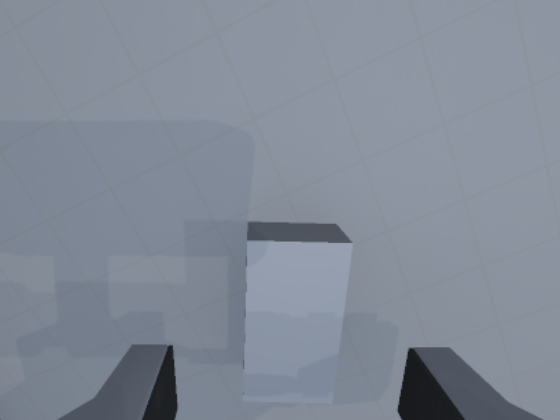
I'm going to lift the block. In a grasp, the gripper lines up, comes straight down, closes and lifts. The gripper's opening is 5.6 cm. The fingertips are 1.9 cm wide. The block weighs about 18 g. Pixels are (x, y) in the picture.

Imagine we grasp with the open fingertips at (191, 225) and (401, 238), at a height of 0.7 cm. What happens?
It's held firmly, and lifts cleanly.
